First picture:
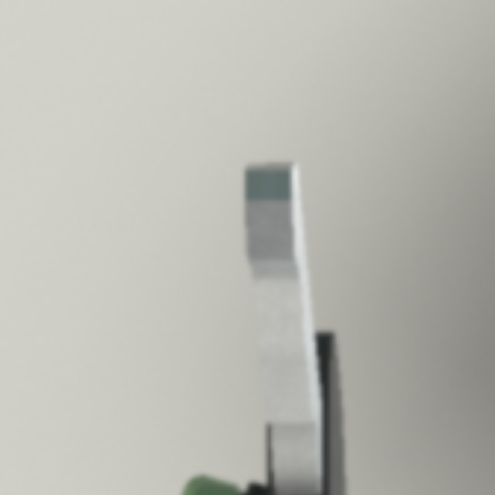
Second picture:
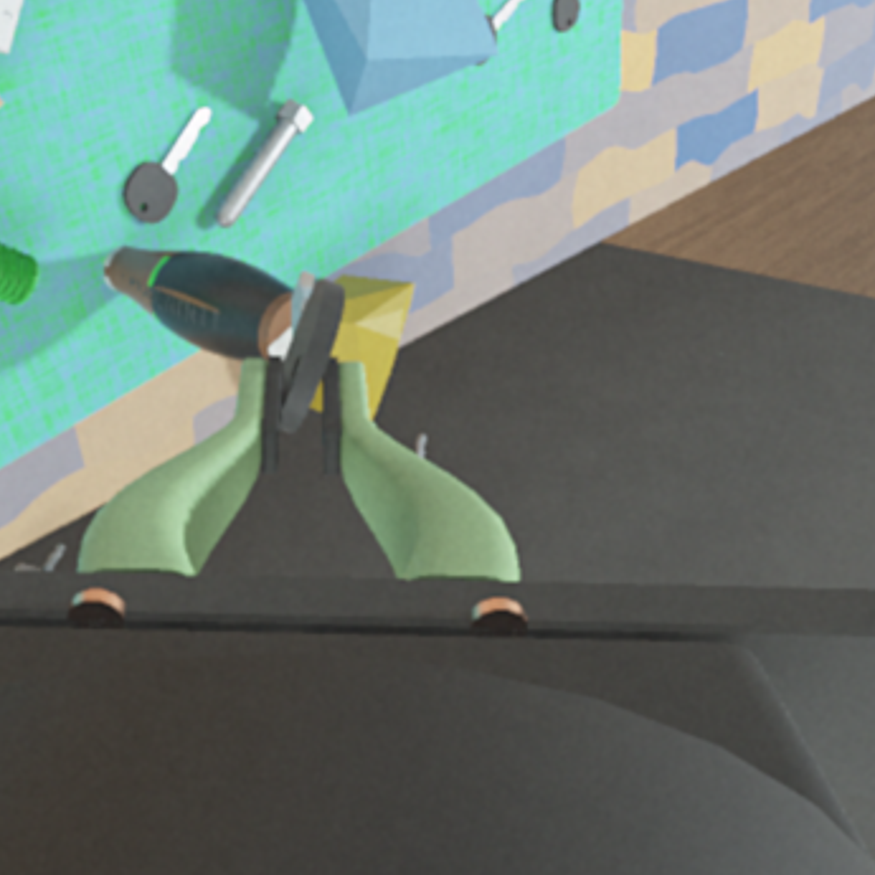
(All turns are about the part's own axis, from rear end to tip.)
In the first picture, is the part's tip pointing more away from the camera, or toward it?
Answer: toward
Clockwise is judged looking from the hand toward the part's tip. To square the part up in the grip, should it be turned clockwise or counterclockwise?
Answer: counterclockwise
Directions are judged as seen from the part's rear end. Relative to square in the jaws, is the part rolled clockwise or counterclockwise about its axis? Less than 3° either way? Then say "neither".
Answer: clockwise
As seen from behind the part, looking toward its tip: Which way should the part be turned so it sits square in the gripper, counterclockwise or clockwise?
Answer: counterclockwise
